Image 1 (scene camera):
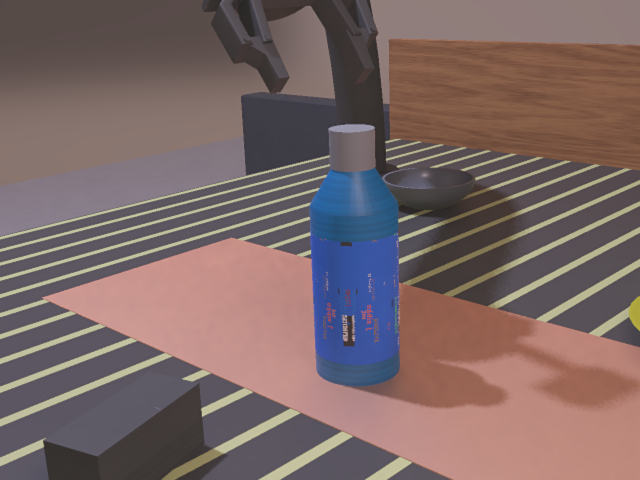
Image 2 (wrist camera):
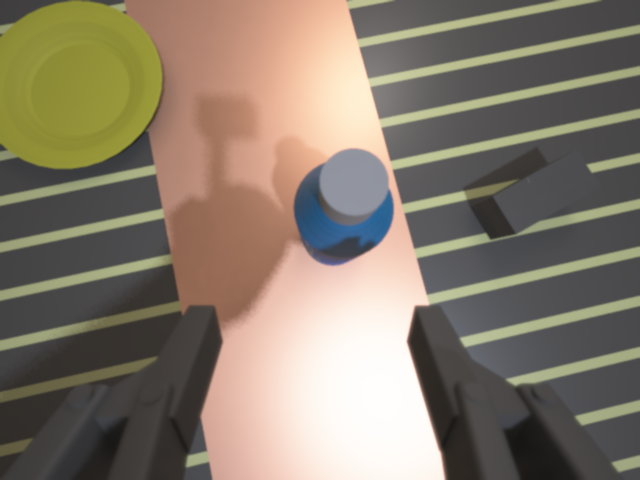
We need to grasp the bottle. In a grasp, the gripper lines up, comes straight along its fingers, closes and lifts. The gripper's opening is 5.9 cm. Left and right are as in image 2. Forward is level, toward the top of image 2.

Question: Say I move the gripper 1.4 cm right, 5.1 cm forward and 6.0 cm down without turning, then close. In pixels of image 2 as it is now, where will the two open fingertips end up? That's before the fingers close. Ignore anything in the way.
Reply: [284, 206] and [399, 207]

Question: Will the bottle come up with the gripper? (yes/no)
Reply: yes

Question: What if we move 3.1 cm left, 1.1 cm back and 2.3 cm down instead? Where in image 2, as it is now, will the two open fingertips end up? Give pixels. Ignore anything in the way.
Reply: [152, 345] and [310, 344]

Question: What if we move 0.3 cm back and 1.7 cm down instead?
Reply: [232, 326] and [396, 325]
